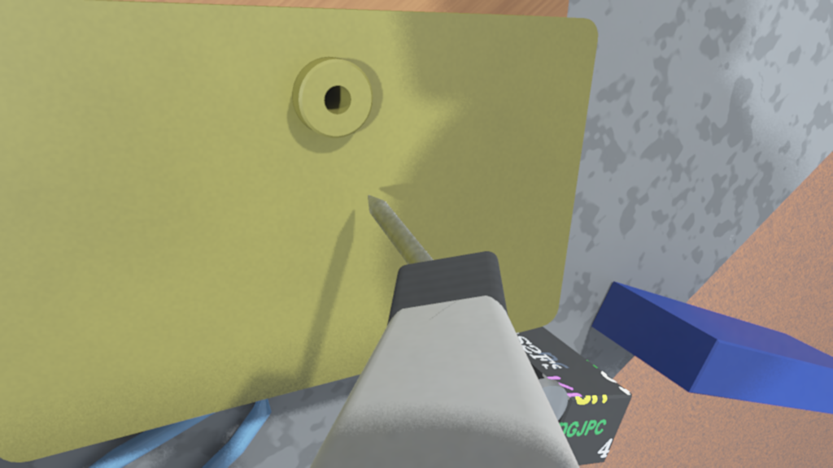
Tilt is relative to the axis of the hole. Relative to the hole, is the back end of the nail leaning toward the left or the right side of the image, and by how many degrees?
Toward the left side, 4 degrees
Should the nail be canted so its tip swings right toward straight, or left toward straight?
Left
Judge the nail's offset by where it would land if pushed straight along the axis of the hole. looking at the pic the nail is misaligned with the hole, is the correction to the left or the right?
to the left
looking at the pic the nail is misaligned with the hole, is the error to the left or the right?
to the right
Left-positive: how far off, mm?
-4 mm
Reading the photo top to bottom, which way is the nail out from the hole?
Toward the bottom
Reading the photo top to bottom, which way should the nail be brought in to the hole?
Toward the top
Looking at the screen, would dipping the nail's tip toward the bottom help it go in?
Yes
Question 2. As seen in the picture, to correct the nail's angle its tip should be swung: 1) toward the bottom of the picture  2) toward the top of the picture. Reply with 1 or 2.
1
